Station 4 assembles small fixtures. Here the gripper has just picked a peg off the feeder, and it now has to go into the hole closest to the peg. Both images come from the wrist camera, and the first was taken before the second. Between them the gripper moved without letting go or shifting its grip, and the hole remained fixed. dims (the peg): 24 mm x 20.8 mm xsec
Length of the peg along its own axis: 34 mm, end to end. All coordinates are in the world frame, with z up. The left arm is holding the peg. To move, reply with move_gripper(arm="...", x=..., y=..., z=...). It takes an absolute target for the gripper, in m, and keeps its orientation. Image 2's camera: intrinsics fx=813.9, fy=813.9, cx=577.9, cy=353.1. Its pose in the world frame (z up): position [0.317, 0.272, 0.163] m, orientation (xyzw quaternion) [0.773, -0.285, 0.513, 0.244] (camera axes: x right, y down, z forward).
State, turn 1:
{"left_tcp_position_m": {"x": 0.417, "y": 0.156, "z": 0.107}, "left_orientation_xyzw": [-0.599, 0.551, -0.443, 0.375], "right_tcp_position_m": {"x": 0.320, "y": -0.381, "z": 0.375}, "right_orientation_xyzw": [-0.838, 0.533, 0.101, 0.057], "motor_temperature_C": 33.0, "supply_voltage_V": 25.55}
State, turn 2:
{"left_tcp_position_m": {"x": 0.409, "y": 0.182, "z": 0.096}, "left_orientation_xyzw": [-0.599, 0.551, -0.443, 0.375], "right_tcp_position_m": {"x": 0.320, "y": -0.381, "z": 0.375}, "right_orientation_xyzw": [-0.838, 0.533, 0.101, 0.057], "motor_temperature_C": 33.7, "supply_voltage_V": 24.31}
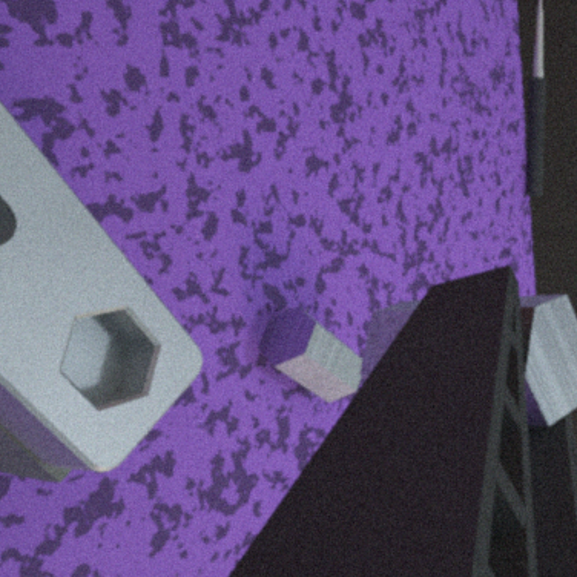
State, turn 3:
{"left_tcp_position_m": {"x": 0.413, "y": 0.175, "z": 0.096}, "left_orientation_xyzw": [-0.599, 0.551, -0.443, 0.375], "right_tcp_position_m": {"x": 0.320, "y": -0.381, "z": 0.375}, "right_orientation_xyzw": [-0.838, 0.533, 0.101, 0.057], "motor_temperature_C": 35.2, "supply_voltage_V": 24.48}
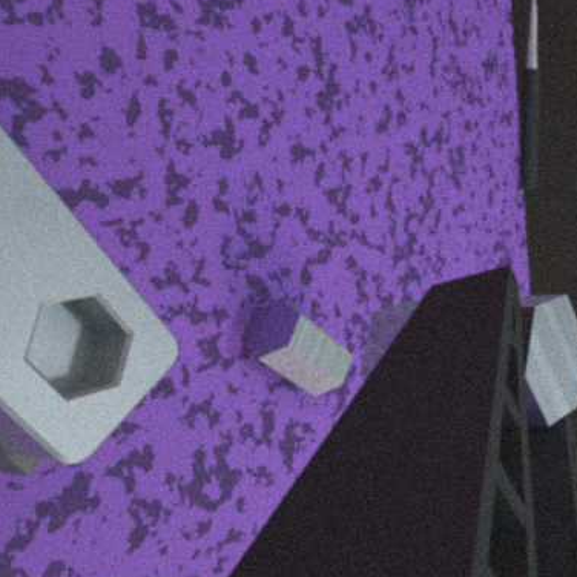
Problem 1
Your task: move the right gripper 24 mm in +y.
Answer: move_gripper(arm="right", x=0.320, y=-0.357, z=0.375)
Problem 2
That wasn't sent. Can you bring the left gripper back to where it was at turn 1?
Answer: move_gripper(arm="left", x=0.417, y=0.156, z=0.107)
